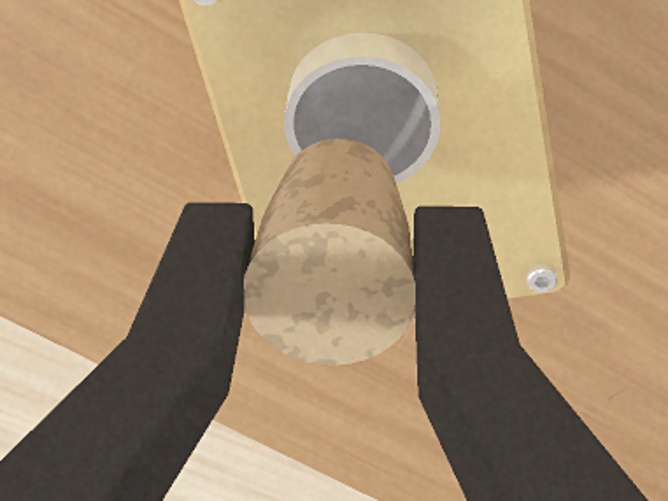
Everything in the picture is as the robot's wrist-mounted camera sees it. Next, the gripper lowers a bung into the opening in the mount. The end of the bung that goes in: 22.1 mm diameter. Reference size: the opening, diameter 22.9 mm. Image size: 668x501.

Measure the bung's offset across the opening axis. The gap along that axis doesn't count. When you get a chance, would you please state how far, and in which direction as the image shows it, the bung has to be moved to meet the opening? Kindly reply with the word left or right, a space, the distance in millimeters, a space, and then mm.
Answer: right 3.1 mm
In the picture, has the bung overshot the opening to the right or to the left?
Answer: It has overshot to the left.
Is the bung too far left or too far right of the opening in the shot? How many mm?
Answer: Left, 3.1 mm
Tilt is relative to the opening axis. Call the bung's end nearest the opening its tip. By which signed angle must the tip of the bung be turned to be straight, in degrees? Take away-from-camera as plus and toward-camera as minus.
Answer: -2°
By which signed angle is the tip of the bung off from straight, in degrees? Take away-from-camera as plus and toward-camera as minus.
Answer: +2°
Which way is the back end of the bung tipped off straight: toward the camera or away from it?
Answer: The back end is tipped toward the camera.
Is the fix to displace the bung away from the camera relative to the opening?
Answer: No
